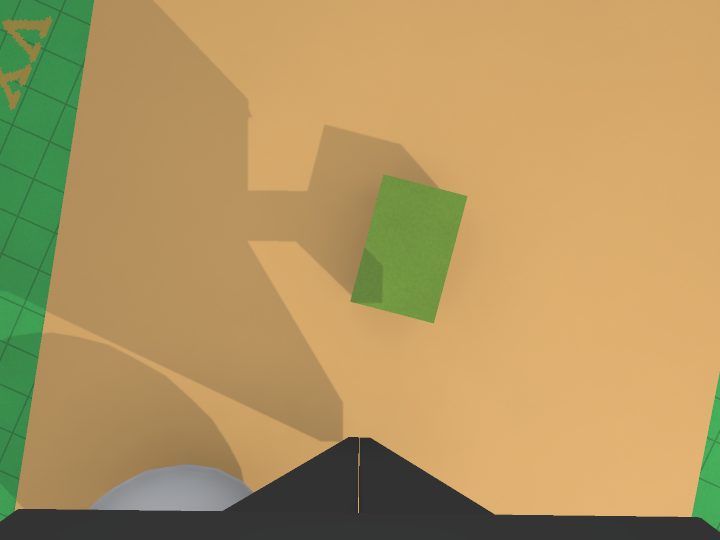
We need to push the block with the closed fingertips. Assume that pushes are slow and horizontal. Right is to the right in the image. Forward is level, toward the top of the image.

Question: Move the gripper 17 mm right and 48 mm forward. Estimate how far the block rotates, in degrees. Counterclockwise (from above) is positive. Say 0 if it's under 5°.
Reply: 15

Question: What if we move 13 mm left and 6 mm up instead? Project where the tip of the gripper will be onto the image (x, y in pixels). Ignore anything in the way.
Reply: (315, 464)

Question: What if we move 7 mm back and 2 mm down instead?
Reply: (359, 476)

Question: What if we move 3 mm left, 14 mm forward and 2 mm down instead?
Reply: (350, 408)
